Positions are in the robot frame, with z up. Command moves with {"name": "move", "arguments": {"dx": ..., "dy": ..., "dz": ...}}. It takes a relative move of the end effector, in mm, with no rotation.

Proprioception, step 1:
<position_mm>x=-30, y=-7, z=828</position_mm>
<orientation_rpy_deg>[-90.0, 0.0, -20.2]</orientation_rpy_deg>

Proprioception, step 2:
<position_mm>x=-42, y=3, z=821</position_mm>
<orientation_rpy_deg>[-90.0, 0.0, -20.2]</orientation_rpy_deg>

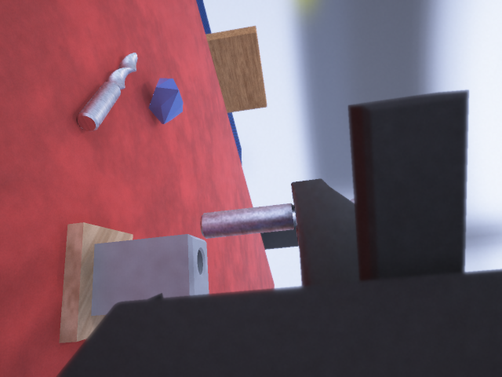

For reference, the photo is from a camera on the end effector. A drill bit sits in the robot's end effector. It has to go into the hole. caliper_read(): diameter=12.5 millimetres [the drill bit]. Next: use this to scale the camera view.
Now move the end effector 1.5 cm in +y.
{"name": "move", "arguments": {"dx": 0, "dy": 15, "dz": 0}}
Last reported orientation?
[-90.0, 0.0, -20.2]
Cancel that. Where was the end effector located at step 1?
x=-30, y=-7, z=828
